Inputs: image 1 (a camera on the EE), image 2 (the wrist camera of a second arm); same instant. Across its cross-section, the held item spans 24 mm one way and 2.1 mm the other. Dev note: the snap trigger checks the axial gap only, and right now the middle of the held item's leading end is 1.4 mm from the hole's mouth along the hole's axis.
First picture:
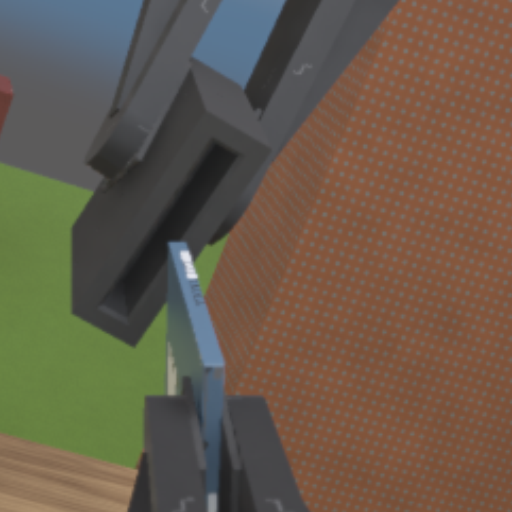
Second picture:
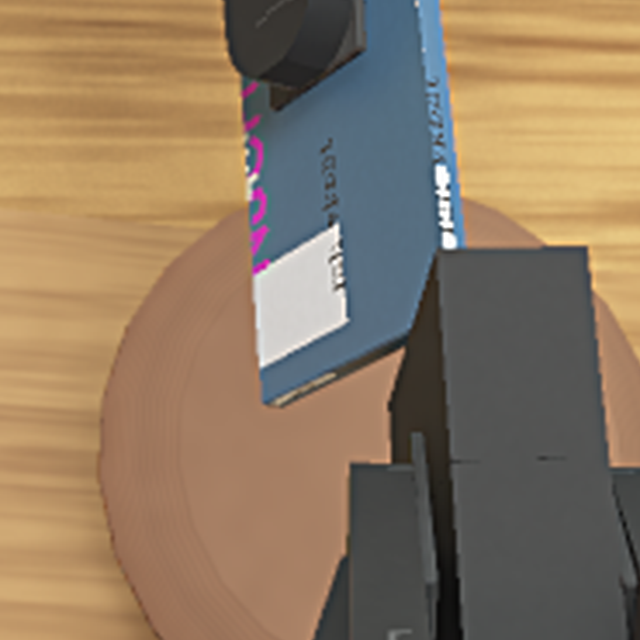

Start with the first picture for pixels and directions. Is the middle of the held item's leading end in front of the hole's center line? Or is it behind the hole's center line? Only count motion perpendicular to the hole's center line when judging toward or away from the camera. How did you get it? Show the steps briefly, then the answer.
The first picture: leading end at (174, 328), hole at (168, 233)
The second picture: leading end at (361, 362), hole at (477, 332)
Let g be the gap along the axis, d the offset away from the first picture's camera, and s the offset to the right in the first picture
s ≈ -1.5 mm
In the first picture it looks 12.0 mm out along the axis: 0.38 g + 0.93 d + 0.01 s = 12.0
In the second picture it looks -1.6 mm out along the axis: 0.94 g - 0.21 d + 0.26 s = -1.6
Solving: g = 1.5 mm, d = 12.3 mm
=> behind
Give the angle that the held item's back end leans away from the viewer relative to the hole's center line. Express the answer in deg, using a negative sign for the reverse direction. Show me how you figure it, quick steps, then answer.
Leading end at (174, 328)
30 mm back along its center line: (207, 457)
If it were straight, that would be at (196, 456)
The difference has a component of 3.0 px away from the viewer
At about 8.27 px/mm, that's 3.0 / 8.27 = 0.4 mm
Its back end leans asin(0.4 / 30) = 1° that way, so its leading end points toward the viewer
=> 1
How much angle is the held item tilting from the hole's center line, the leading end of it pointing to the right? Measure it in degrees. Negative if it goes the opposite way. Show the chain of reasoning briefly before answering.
Leading end at (174, 328)
30 mm back along its center line: (207, 457)
If it were straight, that would be at (196, 456)
The difference has a component of 10.2 px to the right
At about 9.64 px/mm, that's 10.2 / 9.64 = 1.1 mm
Its back end leans asin(1.1 / 30) = 2° that way, so its leading end points to the left
=> -2
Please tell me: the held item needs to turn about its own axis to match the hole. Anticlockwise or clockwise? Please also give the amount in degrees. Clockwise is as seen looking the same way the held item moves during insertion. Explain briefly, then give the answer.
Across its leading end, its midline runs from (166, 328) to (182, 328)
Matched to the hole, that would run from (167, 325) to (181, 332)
So it's rolled about 31° anticlockwise
=> clockwise, 31 deg
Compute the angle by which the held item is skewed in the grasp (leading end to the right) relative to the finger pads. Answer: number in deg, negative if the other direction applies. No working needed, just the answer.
-2
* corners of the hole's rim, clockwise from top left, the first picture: (213, 142), (238, 157), (127, 320), (102, 306)
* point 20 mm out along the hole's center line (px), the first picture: (182, 301)
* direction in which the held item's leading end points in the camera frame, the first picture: [0.00, -0.36, 0.93]
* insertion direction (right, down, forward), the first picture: [0.04, -0.36, 0.93]
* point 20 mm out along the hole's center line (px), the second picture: (458, 78)
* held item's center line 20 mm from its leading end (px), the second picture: (340, 121)
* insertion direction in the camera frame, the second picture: [0.03, 0.92, -0.39]
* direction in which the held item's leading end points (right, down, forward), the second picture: [0.07, 0.93, -0.37]
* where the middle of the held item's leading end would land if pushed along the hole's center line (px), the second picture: (362, 380)
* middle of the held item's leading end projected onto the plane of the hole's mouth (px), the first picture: (173, 323)
